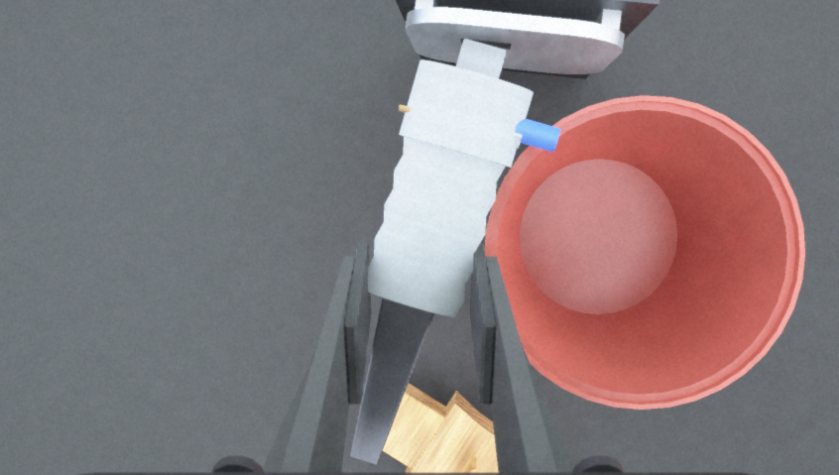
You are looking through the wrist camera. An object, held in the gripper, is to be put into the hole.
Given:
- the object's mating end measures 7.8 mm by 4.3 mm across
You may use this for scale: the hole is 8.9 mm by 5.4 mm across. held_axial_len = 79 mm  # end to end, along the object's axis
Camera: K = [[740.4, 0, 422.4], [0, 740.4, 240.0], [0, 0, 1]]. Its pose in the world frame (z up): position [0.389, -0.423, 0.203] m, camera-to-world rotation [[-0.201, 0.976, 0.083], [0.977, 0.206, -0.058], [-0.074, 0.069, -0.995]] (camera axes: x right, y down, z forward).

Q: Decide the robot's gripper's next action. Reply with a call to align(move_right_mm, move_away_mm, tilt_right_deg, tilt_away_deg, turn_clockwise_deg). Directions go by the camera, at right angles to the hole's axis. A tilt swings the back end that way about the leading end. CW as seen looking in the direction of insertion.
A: align(0.0, 4.3, 10, 0, 0)

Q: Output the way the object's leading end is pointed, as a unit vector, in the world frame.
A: [-1.00, 0.08, -0.01]

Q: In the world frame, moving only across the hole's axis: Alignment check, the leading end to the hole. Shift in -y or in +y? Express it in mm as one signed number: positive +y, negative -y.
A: 0.0

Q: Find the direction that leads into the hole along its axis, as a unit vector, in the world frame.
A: [-1.00, -0.09, 0.00]
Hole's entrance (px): (485, 44)
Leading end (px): (485, 46)
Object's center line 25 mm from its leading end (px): (445, 180)
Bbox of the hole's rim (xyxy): [461, 38, 510, 49]
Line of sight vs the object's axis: 79 degrees
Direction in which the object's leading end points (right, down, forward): [0.28, -0.96, -0.08]
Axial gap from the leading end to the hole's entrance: 1.3 mm
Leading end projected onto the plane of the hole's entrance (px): (486, 39)
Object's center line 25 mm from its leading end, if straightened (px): (468, 185)
